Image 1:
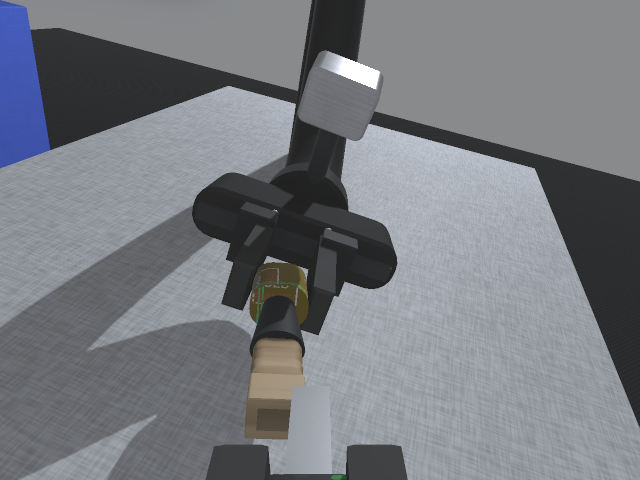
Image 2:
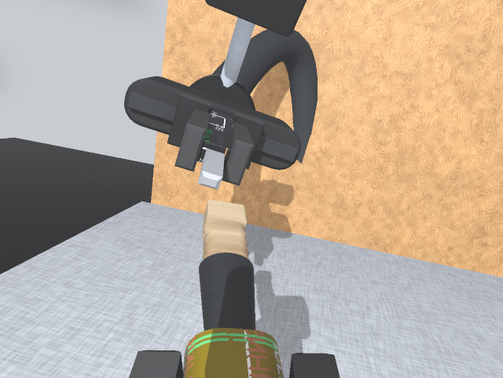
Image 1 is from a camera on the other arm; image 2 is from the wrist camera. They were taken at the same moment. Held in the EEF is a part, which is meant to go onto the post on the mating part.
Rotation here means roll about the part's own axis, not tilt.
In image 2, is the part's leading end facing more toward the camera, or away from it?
Away
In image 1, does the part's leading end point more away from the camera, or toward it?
Toward
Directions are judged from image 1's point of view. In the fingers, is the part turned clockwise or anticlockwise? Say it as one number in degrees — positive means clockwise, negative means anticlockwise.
-13
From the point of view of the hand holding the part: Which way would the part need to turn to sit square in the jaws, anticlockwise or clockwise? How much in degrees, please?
Anticlockwise, 13 deg
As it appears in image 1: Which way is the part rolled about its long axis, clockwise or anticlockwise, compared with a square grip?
Anticlockwise
